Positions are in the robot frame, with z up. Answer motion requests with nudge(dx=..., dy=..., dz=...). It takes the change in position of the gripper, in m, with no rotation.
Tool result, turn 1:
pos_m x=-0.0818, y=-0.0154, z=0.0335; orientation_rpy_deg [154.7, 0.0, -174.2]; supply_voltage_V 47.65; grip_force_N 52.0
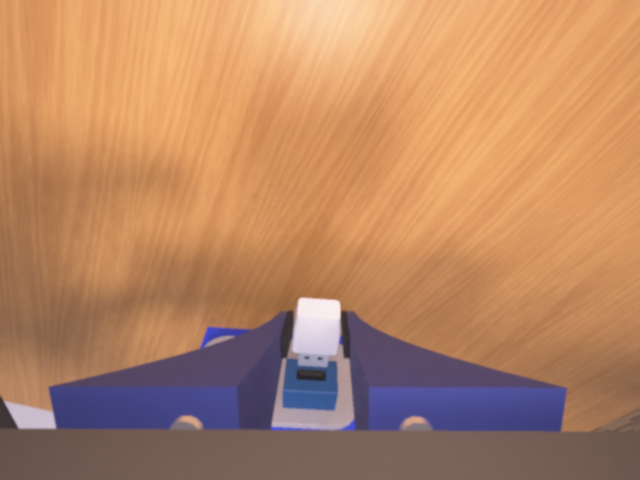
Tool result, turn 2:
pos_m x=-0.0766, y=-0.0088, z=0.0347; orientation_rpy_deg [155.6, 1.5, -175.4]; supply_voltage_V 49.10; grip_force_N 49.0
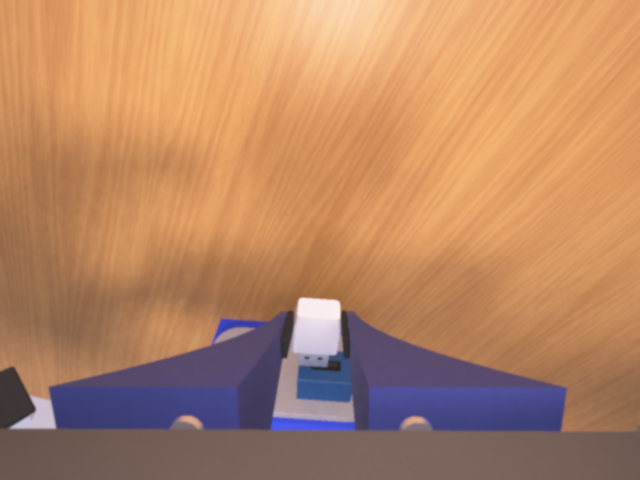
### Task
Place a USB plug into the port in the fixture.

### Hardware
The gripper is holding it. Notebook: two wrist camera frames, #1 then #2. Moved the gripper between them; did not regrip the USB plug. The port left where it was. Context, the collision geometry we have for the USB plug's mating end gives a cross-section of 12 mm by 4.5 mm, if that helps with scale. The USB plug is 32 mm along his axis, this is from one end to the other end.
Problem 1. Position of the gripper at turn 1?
x=-0.0818, y=-0.0154, z=0.0335
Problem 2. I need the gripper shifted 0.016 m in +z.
nudge(dx=0.0000, dy=0.0000, dz=0.0160)
